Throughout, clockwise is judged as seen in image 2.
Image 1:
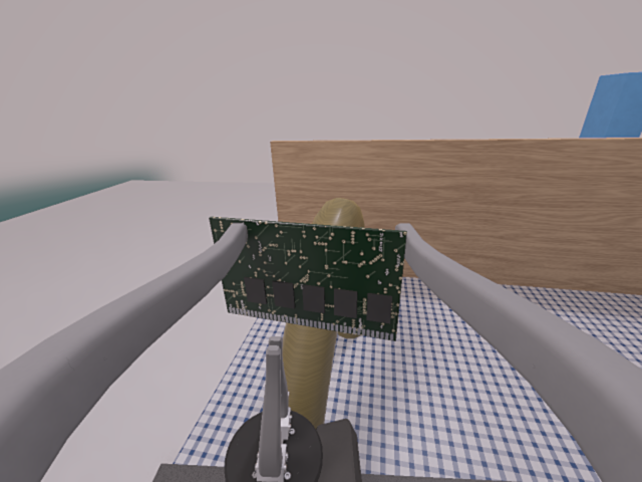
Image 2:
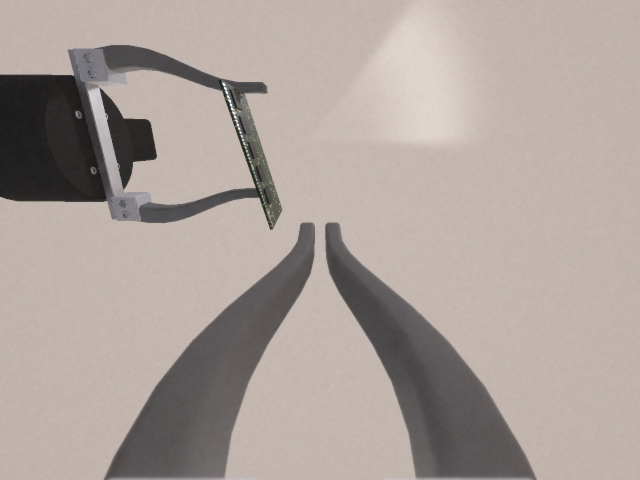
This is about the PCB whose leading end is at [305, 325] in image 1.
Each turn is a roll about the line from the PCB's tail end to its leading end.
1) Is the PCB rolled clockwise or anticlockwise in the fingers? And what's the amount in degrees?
anticlockwise, 16°
